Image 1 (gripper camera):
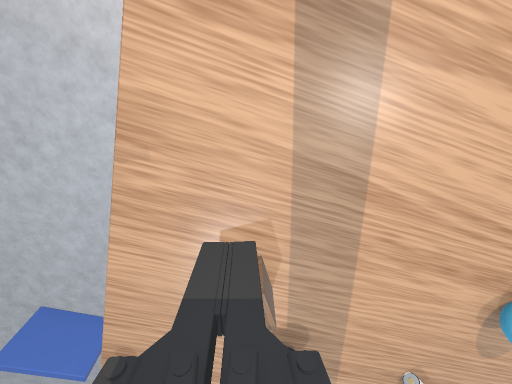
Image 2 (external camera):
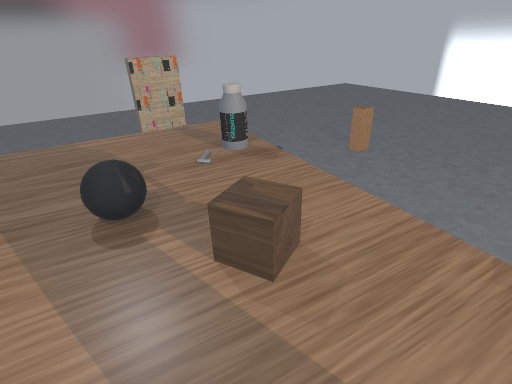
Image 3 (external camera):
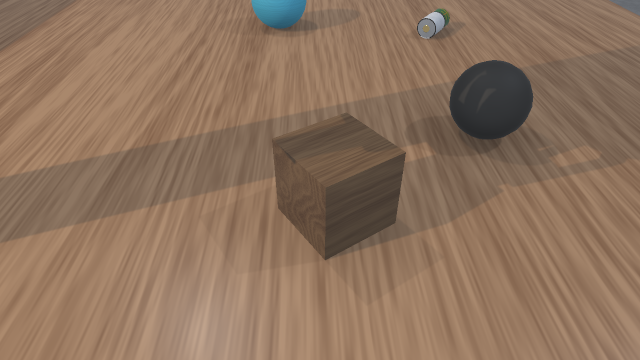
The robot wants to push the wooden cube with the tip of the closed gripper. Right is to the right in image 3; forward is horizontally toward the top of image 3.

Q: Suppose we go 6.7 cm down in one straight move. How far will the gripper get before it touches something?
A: All the way
